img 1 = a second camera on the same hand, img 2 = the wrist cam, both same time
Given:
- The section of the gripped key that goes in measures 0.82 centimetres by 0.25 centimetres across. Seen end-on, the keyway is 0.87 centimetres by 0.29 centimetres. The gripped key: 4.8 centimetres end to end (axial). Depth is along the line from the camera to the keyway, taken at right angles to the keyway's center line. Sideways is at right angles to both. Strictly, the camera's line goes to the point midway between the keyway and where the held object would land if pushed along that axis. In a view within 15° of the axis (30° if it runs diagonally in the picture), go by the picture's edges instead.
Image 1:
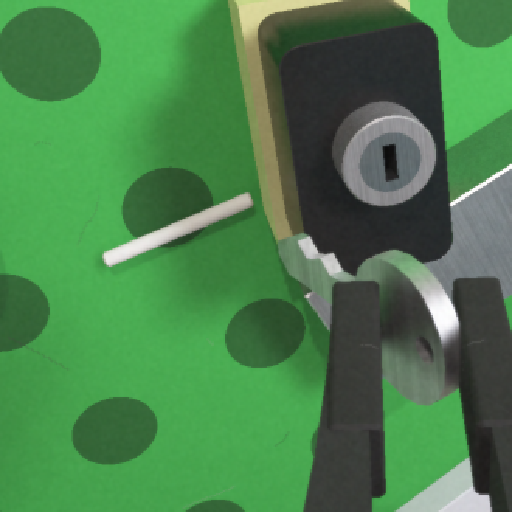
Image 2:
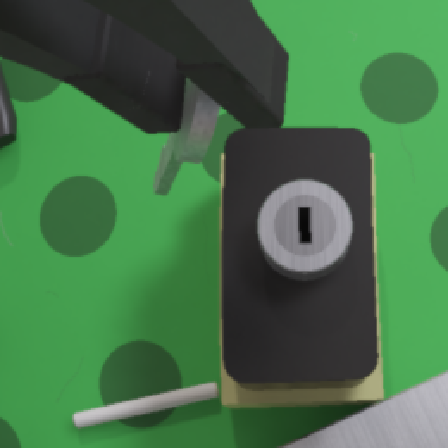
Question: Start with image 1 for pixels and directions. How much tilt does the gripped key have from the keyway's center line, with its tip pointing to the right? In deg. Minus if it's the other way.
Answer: -19
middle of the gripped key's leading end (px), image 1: (284, 245)
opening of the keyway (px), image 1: (390, 162)
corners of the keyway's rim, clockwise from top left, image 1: (382, 146), (394, 143), (398, 178), (386, 181)
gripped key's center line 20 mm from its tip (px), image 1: (343, 285)
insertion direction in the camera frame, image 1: [-0.27, -0.33, 0.90]
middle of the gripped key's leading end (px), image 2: (160, 180)
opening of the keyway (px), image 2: (304, 225)
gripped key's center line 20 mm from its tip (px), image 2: (179, 137)
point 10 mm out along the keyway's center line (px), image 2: (305, 213)
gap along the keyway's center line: 26.5 mm
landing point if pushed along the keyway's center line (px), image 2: (179, 217)
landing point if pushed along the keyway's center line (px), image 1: (259, 182)
